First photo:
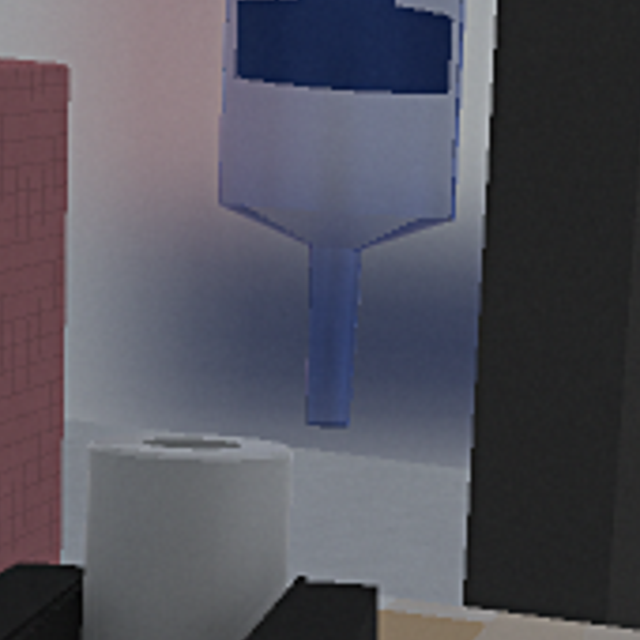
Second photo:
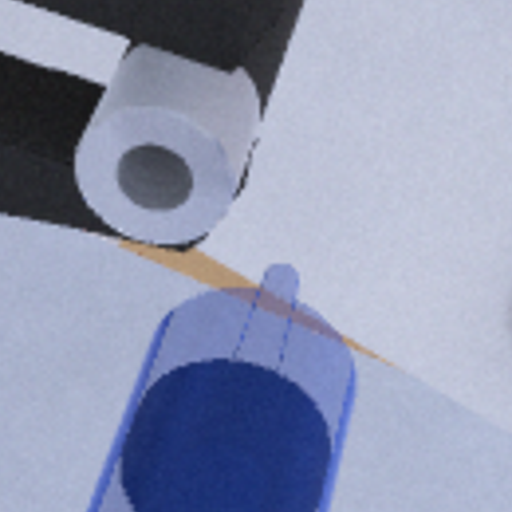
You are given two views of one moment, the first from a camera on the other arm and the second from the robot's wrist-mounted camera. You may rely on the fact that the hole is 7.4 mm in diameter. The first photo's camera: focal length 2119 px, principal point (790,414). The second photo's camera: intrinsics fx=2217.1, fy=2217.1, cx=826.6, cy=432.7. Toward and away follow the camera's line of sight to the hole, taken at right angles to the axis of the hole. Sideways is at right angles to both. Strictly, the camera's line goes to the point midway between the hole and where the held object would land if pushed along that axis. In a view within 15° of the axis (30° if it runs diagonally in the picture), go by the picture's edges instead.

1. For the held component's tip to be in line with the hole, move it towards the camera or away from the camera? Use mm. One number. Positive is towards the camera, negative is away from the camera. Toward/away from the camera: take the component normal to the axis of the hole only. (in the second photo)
5

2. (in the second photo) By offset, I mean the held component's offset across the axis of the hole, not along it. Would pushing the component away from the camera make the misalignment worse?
Yes
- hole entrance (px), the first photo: (192,443)
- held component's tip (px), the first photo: (328,424)
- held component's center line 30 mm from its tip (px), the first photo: (344,65)
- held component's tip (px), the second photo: (282,277)
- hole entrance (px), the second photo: (154,178)
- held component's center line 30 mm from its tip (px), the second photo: (230,449)
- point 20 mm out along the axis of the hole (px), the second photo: (109,283)
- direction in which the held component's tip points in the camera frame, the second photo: [-0.05, -0.57, 0.82]
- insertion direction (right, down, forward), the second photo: [-0.05, -0.57, 0.82]
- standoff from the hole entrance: 1 mm
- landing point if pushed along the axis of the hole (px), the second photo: (283,273)
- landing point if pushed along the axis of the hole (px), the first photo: (327,434)

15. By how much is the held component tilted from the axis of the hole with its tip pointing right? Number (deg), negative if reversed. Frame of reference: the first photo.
0
